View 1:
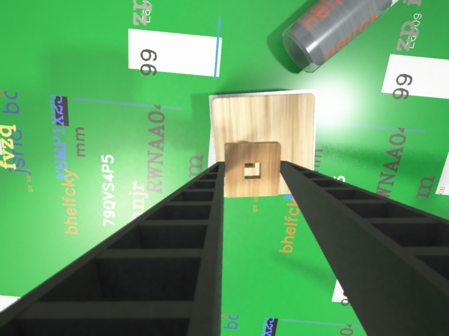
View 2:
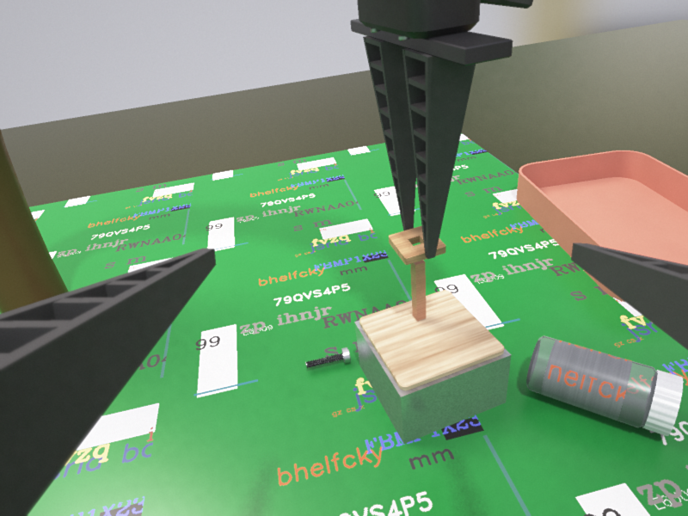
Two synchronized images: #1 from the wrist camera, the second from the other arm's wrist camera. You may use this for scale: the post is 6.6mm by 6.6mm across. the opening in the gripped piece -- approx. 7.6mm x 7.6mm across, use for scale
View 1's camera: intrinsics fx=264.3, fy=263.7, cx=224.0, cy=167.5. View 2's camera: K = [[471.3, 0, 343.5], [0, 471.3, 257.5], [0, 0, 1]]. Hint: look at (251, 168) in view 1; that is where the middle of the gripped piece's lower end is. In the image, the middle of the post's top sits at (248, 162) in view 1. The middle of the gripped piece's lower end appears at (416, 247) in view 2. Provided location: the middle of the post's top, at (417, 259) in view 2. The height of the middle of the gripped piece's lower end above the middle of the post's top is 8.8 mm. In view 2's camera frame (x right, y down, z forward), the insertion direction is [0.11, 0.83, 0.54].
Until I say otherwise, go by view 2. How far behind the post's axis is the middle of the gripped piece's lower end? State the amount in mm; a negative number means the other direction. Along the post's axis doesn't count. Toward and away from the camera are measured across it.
-1
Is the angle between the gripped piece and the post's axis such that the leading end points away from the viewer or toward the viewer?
away
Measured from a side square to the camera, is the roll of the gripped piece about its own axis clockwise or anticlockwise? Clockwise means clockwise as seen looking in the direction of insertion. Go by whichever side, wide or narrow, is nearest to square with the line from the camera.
anticlockwise
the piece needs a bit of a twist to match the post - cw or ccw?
ccw
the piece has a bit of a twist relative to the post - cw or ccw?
cw
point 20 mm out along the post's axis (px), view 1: (252, 173)
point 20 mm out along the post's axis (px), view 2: (416, 230)
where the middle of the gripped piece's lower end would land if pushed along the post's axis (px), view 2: (417, 259)
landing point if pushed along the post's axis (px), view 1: (249, 163)
